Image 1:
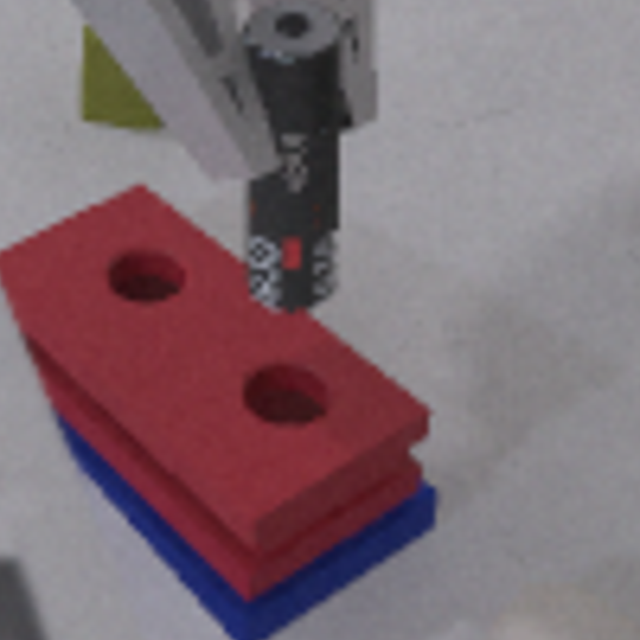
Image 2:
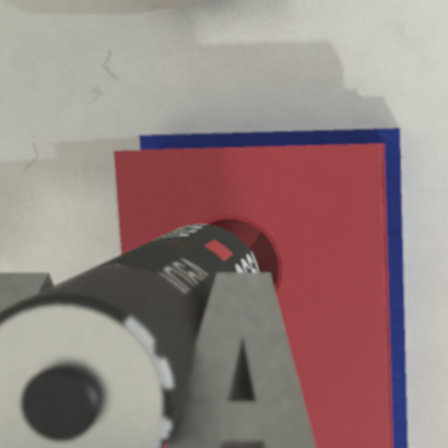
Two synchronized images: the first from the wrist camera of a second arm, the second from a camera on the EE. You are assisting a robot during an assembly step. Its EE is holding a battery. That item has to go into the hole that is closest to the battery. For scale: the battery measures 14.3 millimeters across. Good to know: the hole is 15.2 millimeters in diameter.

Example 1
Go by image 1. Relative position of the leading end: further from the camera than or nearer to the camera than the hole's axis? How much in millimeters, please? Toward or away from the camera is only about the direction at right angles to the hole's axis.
Nearer, 3.9 mm
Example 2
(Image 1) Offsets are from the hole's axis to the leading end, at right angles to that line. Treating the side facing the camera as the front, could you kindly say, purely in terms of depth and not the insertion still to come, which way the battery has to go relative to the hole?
Toward the back
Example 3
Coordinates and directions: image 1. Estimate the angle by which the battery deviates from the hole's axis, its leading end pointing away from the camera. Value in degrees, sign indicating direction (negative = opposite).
2
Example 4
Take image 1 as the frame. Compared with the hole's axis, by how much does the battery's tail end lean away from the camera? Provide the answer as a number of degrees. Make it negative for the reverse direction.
-2
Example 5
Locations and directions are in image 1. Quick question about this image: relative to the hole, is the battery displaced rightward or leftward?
It's displaced leftward.
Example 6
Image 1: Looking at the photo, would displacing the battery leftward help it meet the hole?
No
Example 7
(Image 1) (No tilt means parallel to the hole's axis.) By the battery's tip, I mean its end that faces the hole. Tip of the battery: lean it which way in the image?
Left
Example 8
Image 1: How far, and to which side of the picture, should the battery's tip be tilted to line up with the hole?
3° to the left
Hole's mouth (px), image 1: [287, 392]
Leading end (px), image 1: [291, 283]
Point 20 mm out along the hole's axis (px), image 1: [293, 308]
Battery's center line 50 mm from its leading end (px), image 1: [293, 28]
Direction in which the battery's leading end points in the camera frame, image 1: [0.09, 0.73, 0.67]
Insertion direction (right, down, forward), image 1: [0.04, 0.76, 0.65]
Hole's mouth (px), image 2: [229, 267]
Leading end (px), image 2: [202, 281]
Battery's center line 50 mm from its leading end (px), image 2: [64, 400]
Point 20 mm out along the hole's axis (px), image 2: [196, 288]
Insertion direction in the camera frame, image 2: [0.02, -0.15, 0.99]
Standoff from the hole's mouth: 29.3 mm
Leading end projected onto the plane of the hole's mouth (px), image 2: [248, 252]
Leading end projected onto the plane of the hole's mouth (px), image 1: [282, 407]
